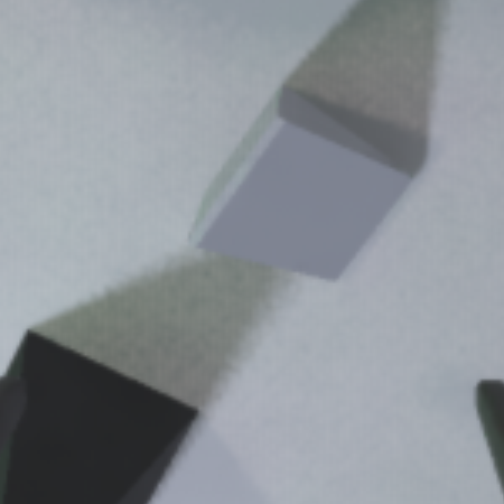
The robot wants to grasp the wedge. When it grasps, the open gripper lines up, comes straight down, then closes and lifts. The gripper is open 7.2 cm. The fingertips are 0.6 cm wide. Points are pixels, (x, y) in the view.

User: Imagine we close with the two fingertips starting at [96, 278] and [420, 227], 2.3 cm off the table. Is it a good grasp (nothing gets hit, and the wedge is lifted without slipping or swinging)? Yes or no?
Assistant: No
